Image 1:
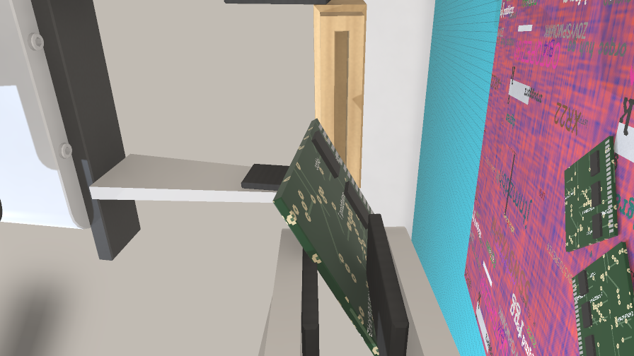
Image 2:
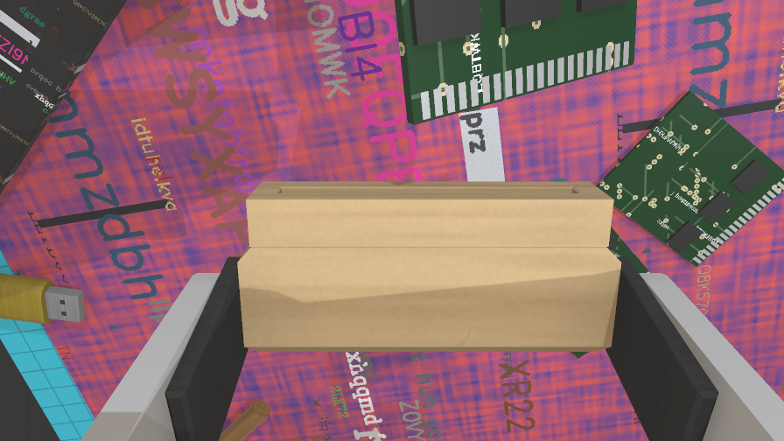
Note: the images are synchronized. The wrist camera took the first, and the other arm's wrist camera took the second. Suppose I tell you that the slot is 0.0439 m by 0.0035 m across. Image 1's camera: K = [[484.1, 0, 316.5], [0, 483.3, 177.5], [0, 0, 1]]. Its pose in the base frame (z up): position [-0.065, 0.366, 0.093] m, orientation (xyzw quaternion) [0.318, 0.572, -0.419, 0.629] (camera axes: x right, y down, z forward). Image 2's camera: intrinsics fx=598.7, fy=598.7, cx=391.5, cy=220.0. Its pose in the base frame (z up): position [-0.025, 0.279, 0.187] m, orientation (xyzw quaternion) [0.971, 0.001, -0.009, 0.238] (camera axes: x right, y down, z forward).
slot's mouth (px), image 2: (427,189)
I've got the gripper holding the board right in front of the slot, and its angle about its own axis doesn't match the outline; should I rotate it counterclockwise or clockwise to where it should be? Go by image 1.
Rotate it 30° clockwise.
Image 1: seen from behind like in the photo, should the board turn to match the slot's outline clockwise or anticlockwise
clockwise
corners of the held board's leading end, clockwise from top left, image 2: (408,123), (624,64), (633,65), (415,125)
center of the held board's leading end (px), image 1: (356,188)
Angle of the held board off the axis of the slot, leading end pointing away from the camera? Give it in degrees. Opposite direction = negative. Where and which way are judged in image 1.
8
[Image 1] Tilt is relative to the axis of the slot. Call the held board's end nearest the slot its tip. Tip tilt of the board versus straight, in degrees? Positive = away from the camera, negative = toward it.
+8°
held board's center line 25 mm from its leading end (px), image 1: (352,232)
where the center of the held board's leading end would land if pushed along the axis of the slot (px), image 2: (525,184)
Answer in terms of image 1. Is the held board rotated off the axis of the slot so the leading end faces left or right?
right
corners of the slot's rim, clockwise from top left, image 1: (335,31), (349,31), (346,187), (334,187)
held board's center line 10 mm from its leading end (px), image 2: (530,20)
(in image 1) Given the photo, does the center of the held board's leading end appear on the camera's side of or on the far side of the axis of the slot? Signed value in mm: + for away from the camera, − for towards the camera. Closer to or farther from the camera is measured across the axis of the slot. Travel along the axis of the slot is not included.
15
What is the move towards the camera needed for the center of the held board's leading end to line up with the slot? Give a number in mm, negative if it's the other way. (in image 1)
15
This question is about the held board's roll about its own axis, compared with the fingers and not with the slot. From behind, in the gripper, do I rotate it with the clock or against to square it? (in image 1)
with
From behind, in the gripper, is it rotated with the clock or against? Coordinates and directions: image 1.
against
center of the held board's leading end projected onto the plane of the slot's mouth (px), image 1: (351,165)
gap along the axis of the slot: 14 mm
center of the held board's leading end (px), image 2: (531,91)
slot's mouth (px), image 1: (341,115)
